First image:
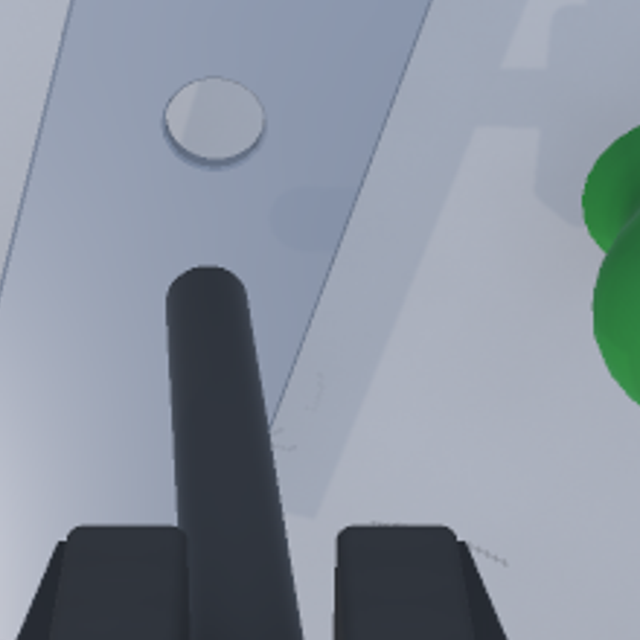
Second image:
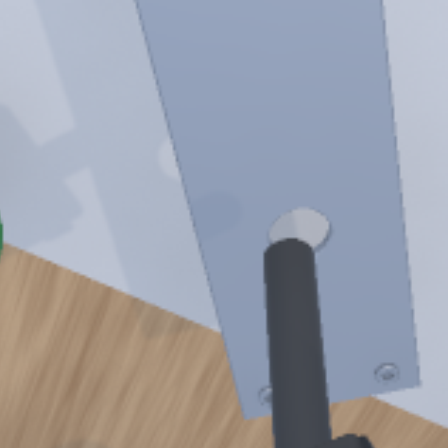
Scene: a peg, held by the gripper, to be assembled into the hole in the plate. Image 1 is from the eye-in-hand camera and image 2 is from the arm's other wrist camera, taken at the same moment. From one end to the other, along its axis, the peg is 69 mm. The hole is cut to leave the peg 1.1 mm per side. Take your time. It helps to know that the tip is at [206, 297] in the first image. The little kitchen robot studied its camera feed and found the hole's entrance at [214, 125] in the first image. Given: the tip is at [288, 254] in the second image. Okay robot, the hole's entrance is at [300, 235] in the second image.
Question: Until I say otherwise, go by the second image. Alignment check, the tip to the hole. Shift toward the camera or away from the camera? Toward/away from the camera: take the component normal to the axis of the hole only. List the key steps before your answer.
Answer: The second image: tip at [288, 254], hole at [300, 235]
The first image: tip at [206, 297], hole at [214, 125]
Let g be the gap along the axis, d the offset away from the second image's camera, and s the offset to the right in the second image
s ≈ -2.1 mm
In the second image it looks 2.1 mm out along the axis: 0.59 g + 0.8 d + 0.01 s = 2.1
In the first image it looks 15.0 mm out along the axis: 0.46 g - 0.87 d - 0.19 s = 15.0
Solving: g = 15.3 mm, d = -8.7 mm
Answer: away
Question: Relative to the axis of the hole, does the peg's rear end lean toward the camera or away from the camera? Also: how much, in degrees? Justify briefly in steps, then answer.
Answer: If it were straight, the peg would be seen about 37° from end-on
It's seen about 43° from end-on
Its rear end leans 43 - 37 = 6° away from the camera, so its tip points toward the camera
Answer: away, 6°
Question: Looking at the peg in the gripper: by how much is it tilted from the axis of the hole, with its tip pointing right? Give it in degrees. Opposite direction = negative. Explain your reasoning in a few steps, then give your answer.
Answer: Tip at [288, 254]
30 mm back along its center line: [301, 420]
If it were straight, that would be at [315, 403]
The difference has a component of 17.4 px left
At about 8.29 px/mm, that's 17.4 / 8.29 = 2.1 mm
Its rear end leans asin(2.1 / 30) = 4° that way, so its tip points right
Answer: +4
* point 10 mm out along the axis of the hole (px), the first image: [211, 177]
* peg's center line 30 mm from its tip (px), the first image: [231, 526]
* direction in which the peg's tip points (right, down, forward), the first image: [-0.09, -0.38, 0.92]
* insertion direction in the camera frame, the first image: [0.00, -0.45, 0.89]
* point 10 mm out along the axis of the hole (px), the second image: [307, 275]
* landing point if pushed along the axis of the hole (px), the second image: [277, 191]
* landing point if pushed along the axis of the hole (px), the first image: [211, 207]
